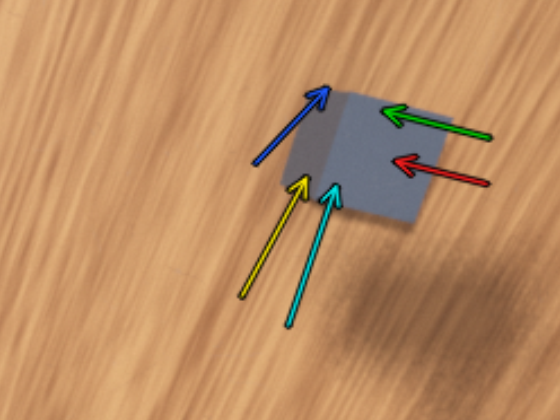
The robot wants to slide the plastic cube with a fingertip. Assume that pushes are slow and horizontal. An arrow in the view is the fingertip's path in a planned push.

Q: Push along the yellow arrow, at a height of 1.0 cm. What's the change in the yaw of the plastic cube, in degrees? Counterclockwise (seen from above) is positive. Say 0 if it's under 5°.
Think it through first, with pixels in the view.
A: The push goes from (241, 296) to (306, 178).
In the view, it goes mostly up.
The center of mass is at (359, 153). Projected to the push's height, it's at (352, 152).
The push's line passes left of the center of mass.
Pushing up, left of the center of mass, turns it clockwise.
Answer: -6
